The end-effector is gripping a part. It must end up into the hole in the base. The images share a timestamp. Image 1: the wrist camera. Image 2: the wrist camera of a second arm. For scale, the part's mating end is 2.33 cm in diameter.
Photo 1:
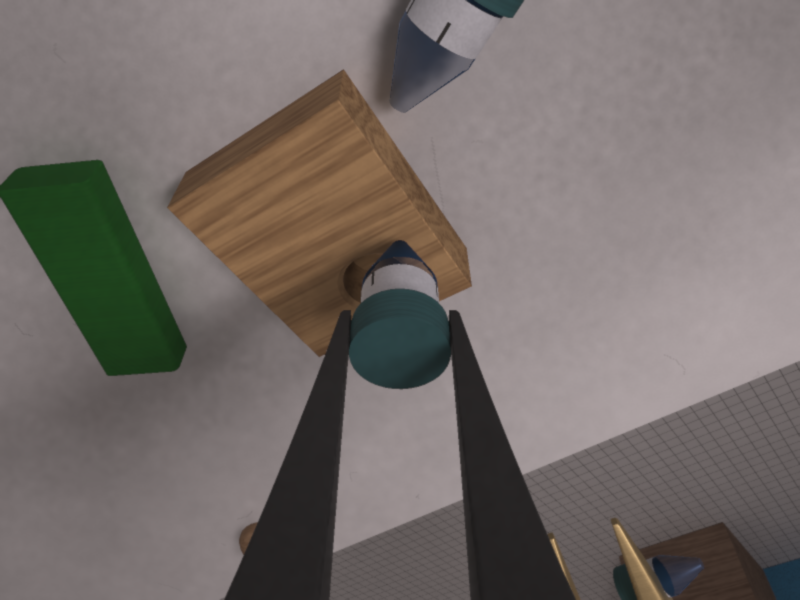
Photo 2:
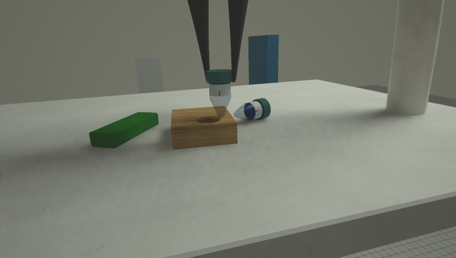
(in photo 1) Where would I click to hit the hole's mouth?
[376, 284]

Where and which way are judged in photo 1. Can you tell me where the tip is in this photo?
[399, 247]

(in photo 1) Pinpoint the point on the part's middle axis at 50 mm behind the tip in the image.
[399, 354]

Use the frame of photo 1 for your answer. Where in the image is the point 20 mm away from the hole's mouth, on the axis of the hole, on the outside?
[374, 323]

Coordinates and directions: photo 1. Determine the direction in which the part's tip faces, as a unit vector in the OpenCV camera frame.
[0.00, -0.65, 0.76]

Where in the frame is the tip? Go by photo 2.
[221, 116]

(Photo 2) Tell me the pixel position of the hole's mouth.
[208, 119]

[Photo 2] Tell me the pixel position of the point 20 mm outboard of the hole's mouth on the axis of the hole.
[207, 101]

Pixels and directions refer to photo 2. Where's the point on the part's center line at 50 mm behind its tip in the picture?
[219, 70]

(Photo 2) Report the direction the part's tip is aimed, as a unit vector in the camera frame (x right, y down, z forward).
[0.04, 0.95, 0.30]

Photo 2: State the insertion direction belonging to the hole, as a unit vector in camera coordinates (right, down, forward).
[0.04, 0.95, 0.30]

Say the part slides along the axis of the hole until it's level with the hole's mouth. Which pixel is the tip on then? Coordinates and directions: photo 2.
[221, 116]

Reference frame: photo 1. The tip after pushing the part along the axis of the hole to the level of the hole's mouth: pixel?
[399, 246]

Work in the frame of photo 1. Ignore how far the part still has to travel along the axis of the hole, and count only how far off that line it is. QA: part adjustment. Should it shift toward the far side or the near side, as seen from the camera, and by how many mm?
Far side, 16.5 mm

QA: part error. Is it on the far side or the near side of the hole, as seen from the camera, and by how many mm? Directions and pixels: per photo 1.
Near side, 16.5 mm
